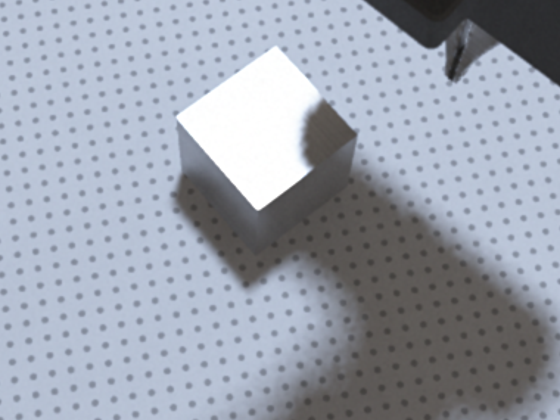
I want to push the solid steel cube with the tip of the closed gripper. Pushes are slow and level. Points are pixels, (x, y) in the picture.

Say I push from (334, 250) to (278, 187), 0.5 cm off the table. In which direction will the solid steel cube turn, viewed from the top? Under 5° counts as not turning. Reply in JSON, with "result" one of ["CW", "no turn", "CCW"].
{"result": "no turn"}
